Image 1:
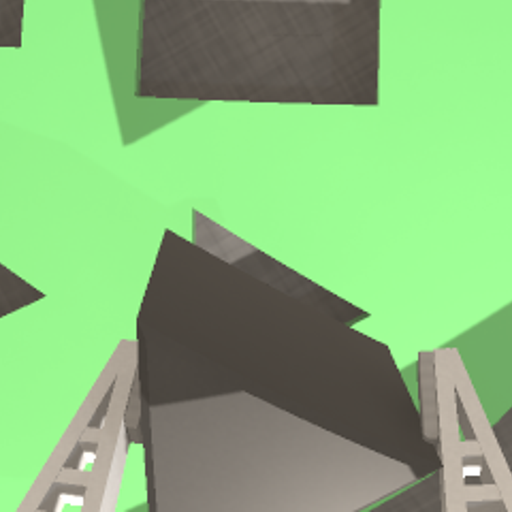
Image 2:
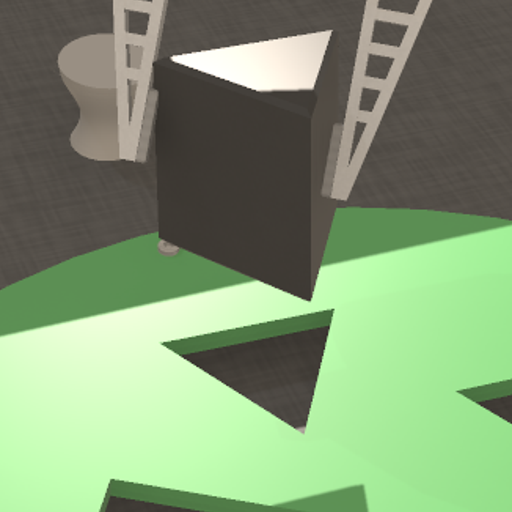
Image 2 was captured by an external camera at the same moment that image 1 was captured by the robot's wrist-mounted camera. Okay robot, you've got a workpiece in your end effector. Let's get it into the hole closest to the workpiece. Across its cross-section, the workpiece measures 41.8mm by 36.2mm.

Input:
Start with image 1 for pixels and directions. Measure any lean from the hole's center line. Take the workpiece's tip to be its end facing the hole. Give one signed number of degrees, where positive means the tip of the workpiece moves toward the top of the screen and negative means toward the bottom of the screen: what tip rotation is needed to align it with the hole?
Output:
-8.0
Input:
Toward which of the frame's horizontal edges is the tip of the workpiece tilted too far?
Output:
Toward the top edge
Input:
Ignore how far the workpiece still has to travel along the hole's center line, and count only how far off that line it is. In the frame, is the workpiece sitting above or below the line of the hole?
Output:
Above
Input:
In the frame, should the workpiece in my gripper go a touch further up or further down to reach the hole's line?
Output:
down
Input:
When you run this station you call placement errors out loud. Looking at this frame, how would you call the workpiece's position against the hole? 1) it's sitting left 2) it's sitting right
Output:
2
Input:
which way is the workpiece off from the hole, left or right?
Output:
right
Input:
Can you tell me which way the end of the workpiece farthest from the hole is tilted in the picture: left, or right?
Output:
Right
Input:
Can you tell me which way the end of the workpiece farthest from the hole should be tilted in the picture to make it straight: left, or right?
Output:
Left
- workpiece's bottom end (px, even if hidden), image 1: (242, 345)
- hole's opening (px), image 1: (250, 312)
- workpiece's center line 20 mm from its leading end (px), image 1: (243, 396)
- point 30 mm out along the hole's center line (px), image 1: (238, 348)
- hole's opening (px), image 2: (266, 360)
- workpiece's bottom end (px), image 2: (269, 251)
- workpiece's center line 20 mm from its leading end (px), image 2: (268, 168)
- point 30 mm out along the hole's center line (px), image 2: (273, 256)
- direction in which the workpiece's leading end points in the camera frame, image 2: [0.00, 0.90, 0.44]
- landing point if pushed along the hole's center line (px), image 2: (261, 363)
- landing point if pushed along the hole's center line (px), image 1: (254, 306)
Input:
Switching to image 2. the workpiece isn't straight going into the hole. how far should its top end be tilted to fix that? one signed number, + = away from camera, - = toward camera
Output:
-8.5°
